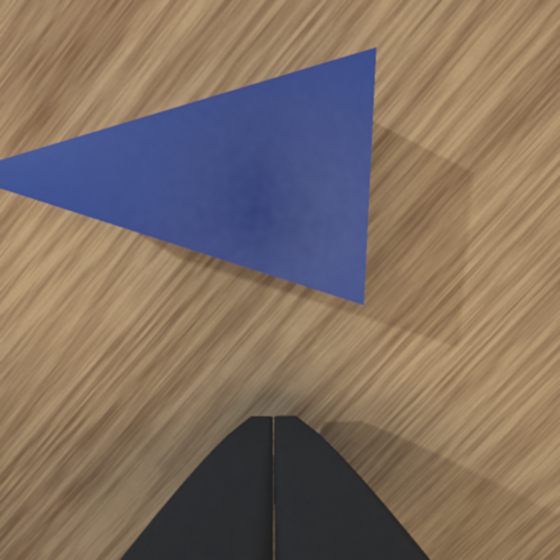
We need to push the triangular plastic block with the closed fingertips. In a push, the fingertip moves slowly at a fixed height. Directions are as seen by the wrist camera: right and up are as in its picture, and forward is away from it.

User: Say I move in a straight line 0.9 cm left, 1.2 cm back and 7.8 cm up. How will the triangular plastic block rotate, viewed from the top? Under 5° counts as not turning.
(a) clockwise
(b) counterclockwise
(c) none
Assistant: b

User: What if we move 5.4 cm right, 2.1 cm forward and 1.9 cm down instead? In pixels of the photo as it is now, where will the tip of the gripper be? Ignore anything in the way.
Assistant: (447, 460)

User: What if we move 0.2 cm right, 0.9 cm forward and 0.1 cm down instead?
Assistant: (282, 415)
